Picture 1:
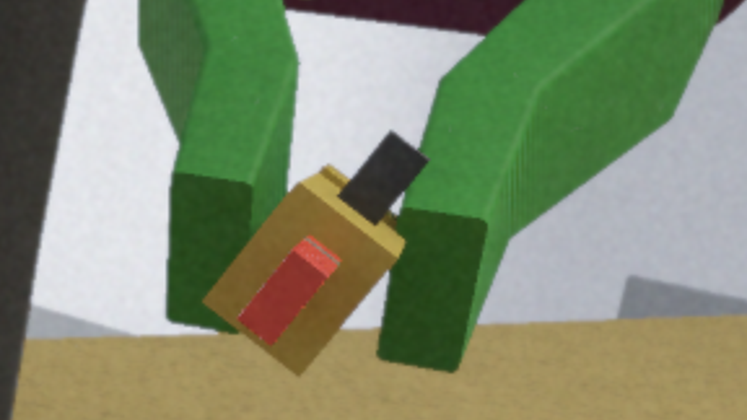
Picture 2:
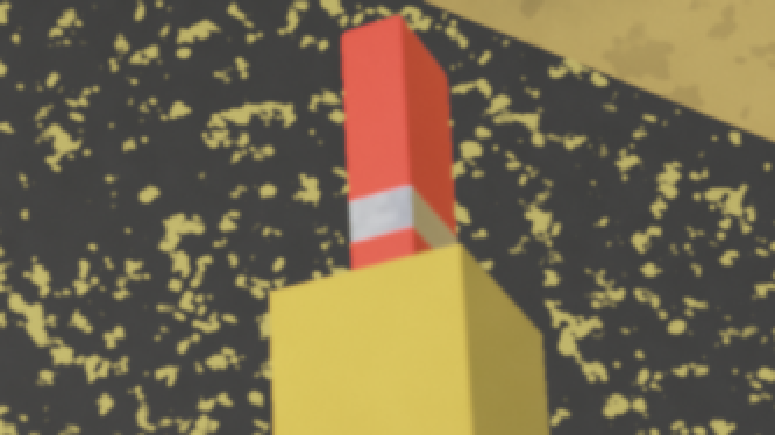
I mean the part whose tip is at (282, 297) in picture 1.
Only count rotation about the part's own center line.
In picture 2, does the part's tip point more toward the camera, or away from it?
away

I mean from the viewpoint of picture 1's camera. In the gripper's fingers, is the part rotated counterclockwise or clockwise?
clockwise

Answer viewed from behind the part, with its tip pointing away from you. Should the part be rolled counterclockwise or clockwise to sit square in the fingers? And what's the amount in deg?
clockwise, 28 deg

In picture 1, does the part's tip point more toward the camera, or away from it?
toward

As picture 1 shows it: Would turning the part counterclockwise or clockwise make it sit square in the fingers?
counterclockwise

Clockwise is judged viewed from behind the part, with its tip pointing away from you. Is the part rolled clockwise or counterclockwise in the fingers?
counterclockwise
